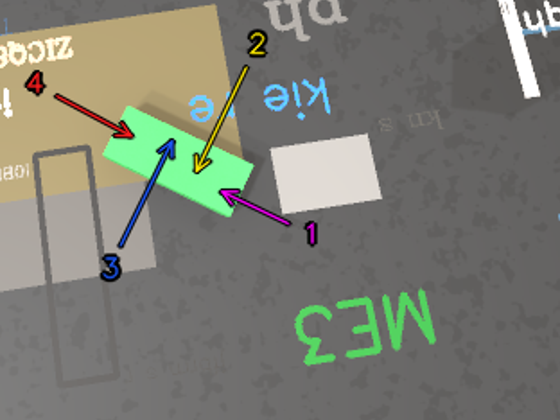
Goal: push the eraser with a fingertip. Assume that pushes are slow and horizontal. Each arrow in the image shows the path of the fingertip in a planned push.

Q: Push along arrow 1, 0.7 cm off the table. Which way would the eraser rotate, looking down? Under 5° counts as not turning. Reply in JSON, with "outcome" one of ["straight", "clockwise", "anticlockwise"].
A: {"outcome": "straight"}
